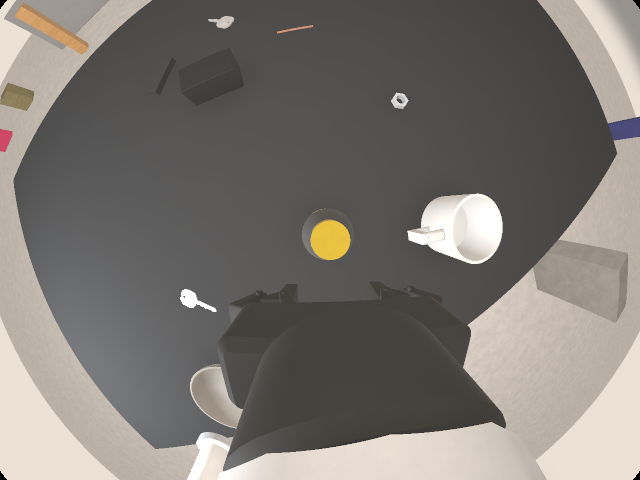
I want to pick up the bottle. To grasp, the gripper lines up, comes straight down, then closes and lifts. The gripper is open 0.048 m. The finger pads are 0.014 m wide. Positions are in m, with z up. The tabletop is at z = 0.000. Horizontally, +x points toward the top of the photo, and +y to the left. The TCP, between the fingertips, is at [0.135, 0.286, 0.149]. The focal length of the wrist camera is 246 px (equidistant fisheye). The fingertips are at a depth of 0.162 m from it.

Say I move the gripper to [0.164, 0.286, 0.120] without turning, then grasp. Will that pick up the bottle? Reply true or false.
true
